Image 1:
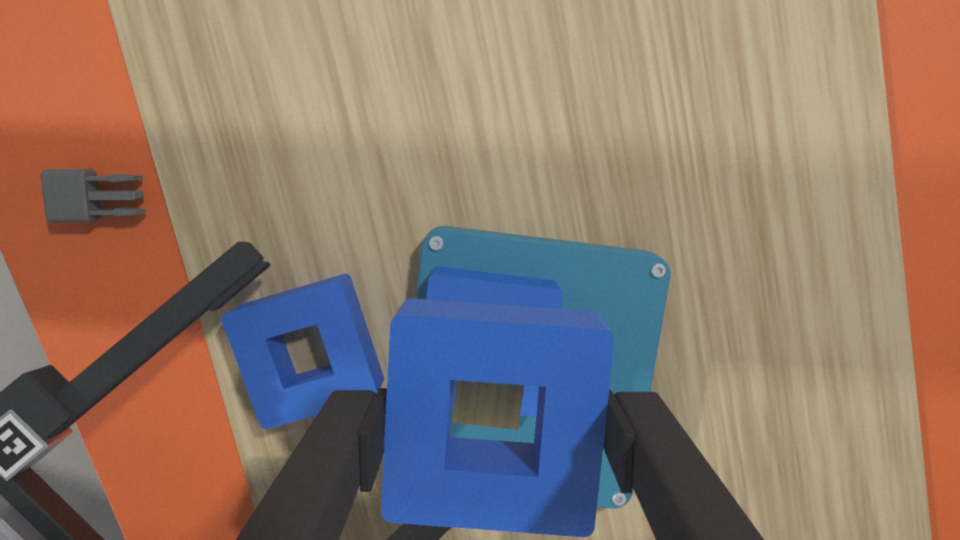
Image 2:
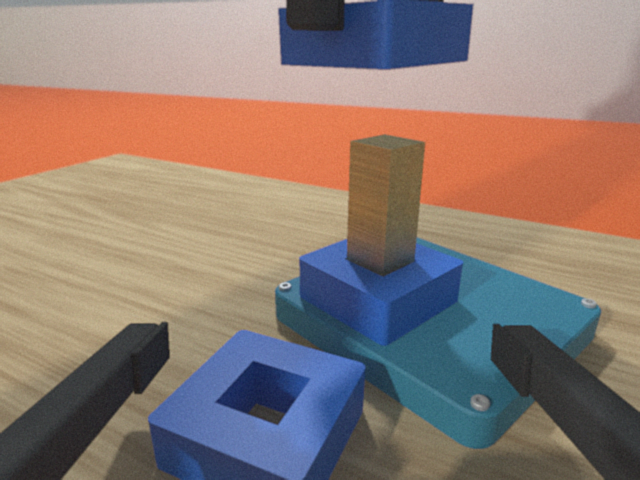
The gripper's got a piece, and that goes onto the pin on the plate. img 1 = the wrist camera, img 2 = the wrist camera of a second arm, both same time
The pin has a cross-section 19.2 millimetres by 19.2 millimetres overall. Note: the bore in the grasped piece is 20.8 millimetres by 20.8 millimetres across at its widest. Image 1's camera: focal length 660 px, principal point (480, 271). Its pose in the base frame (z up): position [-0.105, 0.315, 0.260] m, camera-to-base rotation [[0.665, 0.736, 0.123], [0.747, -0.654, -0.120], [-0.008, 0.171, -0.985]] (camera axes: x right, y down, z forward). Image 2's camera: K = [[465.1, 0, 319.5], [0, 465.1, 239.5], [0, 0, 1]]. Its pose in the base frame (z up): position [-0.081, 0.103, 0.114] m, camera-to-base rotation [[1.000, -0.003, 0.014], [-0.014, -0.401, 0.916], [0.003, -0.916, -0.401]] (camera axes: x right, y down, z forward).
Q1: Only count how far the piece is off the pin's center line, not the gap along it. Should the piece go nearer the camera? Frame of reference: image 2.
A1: Yes
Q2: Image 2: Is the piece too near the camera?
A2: No
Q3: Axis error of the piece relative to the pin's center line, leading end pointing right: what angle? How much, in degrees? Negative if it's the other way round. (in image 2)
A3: 1.2
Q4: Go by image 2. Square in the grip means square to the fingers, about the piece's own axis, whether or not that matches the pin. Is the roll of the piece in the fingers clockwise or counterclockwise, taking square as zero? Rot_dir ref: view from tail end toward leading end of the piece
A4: Clockwise
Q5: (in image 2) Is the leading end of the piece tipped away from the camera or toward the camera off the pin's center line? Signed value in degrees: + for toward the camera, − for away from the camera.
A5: -0.5
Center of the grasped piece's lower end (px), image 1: (494, 399)
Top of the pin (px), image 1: (489, 394)
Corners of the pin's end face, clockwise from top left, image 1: (459, 358), (527, 366), (518, 430), (451, 422)
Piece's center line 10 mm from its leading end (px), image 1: (494, 415)
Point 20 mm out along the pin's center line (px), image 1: (489, 422)
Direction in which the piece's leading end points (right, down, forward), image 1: [0.03, -0.16, 0.99]
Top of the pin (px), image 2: (387, 141)
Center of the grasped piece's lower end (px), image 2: (374, 63)
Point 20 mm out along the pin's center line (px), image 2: (391, 82)
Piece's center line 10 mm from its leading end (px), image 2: (375, 32)
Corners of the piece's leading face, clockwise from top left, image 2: (277, 65), (365, 58), (470, 61), (387, 70)
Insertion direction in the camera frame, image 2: [0.00, 0.92, 0.40]
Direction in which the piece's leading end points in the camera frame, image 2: [0.02, 0.91, 0.41]
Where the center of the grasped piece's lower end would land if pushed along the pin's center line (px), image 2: (370, 137)
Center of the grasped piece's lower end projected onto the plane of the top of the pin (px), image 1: (493, 366)
